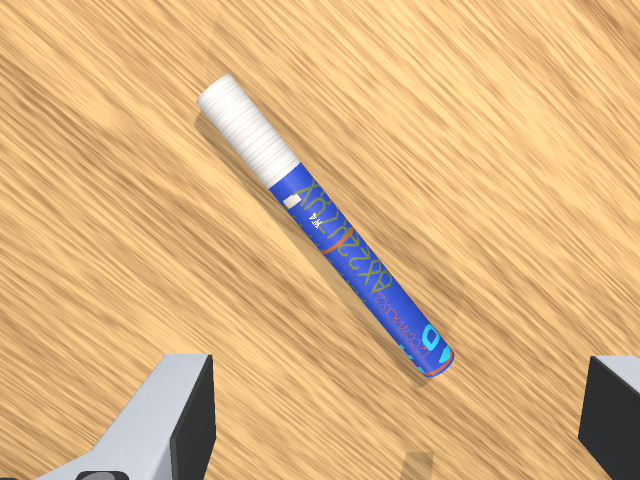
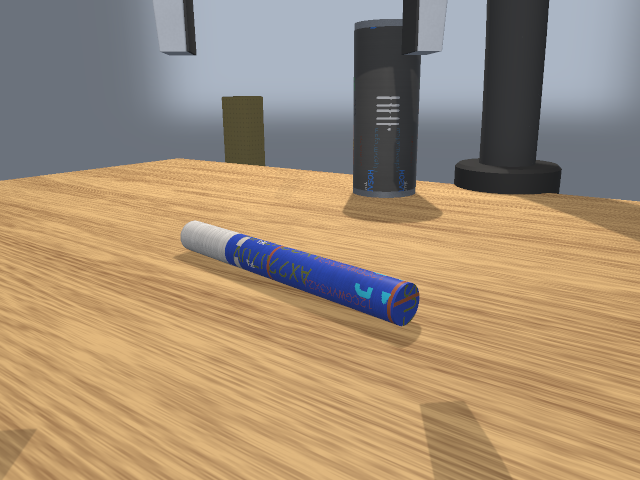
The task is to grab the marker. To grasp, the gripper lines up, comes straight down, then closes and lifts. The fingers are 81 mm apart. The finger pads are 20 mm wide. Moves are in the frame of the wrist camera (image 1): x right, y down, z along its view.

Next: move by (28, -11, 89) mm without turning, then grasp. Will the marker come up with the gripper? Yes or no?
Yes

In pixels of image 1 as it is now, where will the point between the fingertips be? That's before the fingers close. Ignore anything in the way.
(432, 296)

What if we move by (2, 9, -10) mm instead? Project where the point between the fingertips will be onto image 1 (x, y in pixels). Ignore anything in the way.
(417, 458)

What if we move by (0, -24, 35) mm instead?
(379, 276)

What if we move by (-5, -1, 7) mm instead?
(373, 382)
